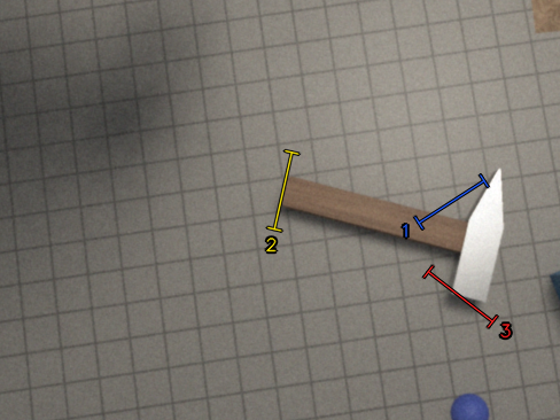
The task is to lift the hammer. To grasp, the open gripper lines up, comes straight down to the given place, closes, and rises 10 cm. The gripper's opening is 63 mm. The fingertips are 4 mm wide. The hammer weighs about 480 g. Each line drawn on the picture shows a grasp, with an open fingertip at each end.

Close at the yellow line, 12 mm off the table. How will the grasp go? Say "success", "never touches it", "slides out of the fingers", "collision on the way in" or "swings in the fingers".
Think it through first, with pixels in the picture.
Open fingertips: (274, 229) and (291, 152)
Way in: clear.
The fingers overlap it by 8 mm from their tips.
They meet a corner or a slope.
That's too steep for friction to hold.
Answer: slides out of the fingers
